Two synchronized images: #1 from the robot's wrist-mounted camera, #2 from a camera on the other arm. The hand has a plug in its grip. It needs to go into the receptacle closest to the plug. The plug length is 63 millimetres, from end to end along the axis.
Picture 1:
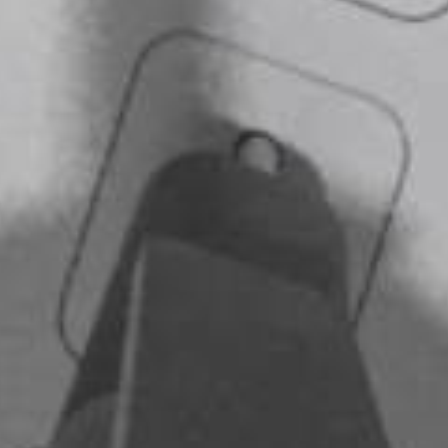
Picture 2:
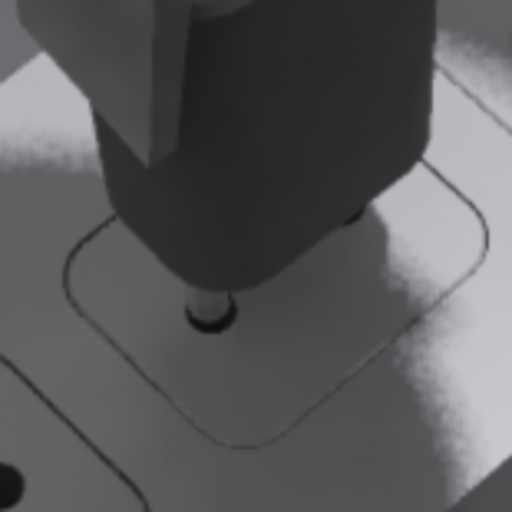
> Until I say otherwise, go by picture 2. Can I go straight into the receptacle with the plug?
Not yet. Turn the plug 2° counterclockwise, as seen from its back end. Then slide it straight in.
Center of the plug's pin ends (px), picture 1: (229, 234)
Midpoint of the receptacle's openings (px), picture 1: (231, 236)
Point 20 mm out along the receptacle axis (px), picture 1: (212, 328)
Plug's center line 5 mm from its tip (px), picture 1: (225, 255)
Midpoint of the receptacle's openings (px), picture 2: (276, 257)
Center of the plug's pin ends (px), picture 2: (276, 254)
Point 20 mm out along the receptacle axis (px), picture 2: (269, 152)
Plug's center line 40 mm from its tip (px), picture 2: (260, 25)
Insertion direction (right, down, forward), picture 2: [0.00, 0.31, 0.95]
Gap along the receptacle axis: 0.2 mm
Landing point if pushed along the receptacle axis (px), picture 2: (276, 255)
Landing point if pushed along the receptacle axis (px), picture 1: (230, 234)
